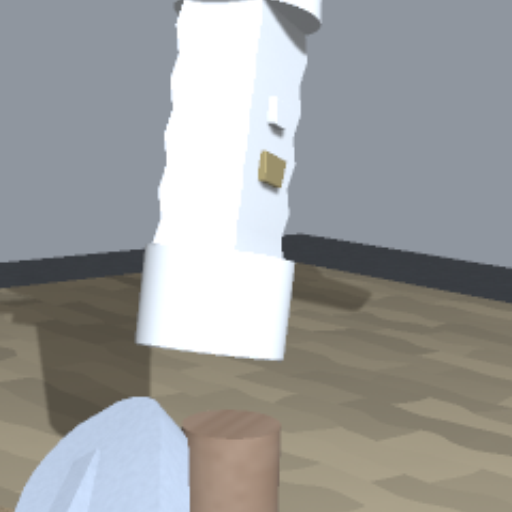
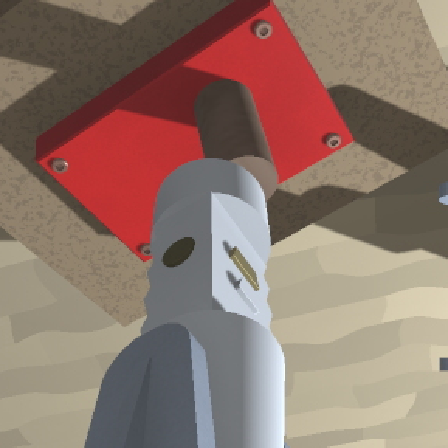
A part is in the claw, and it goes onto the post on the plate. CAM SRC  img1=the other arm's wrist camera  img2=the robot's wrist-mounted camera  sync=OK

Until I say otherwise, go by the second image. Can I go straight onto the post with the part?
No. Swing the part's rear end 4.9° right and 12.7° away from the camera, pivoting on its leading end. Shift the part 10.4 mm right and 3.9 mm away from the camera. Then guide it straight on.
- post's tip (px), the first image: (231, 423)
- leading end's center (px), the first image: (209, 352)
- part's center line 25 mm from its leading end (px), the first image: (224, 221)
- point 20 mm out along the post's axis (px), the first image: (233, 318)
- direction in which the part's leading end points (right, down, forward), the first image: [-0.12, 0.99, 0.10]
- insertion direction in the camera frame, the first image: [-0.03, 0.95, 0.32]
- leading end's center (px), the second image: (210, 208)
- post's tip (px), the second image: (244, 184)
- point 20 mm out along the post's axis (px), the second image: (257, 232)
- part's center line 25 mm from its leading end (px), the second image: (210, 260)
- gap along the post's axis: 11.1 mm
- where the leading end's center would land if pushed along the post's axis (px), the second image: (204, 182)
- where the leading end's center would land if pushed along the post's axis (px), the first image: (208, 408)
